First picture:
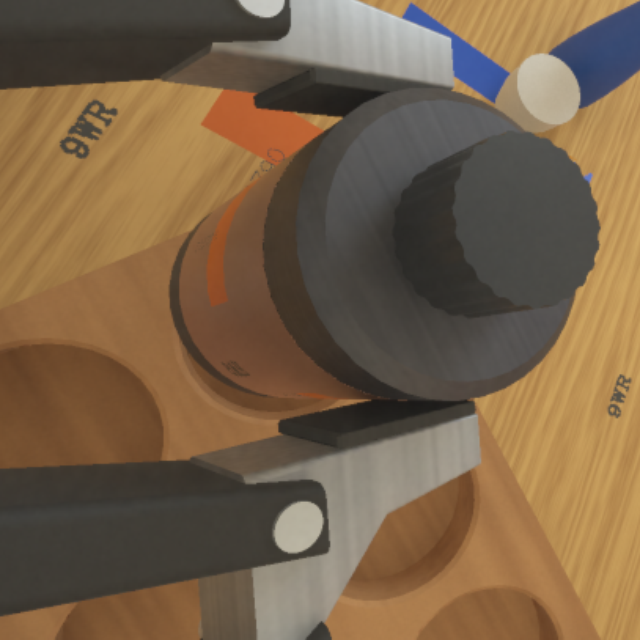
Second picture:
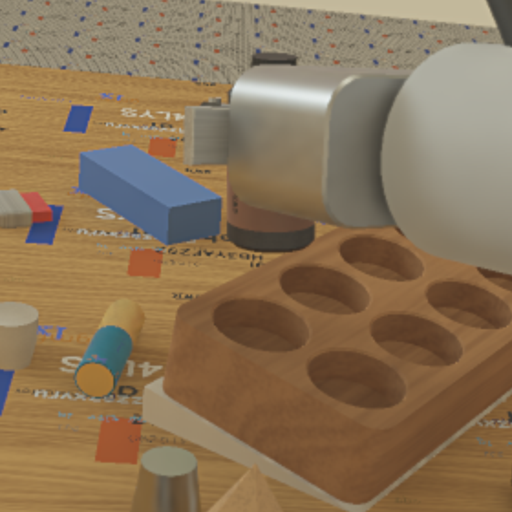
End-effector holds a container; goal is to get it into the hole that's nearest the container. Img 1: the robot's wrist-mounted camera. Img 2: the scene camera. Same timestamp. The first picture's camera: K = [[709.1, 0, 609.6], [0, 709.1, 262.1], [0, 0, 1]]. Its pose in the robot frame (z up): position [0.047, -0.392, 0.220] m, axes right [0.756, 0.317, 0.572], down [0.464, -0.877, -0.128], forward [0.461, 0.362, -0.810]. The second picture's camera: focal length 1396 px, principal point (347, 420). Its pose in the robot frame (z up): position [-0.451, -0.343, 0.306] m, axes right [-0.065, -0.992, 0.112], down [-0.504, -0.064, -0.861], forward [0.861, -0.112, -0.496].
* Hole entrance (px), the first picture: (286, 327)
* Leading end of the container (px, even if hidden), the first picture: (284, 294)
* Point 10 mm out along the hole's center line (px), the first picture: (288, 327)
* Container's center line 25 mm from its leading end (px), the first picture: (341, 276)
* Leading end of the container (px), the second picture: (270, 241)
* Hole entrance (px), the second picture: (261, 322)
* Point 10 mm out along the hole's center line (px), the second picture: (266, 302)
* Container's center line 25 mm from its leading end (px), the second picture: (272, 179)
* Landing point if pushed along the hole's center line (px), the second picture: (250, 327)
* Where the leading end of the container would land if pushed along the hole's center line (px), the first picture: (274, 298)
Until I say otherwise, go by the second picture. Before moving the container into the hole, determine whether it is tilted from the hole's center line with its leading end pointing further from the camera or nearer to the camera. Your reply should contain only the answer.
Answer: Nearer
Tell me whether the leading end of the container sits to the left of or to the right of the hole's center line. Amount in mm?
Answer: Left, 4.1 mm
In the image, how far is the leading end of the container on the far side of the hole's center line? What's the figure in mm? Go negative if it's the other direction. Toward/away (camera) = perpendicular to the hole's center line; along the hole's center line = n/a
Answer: -5.6
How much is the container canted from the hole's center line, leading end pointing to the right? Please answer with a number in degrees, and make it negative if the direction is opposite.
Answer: 12
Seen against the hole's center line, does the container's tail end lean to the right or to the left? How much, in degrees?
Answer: Left, 12°
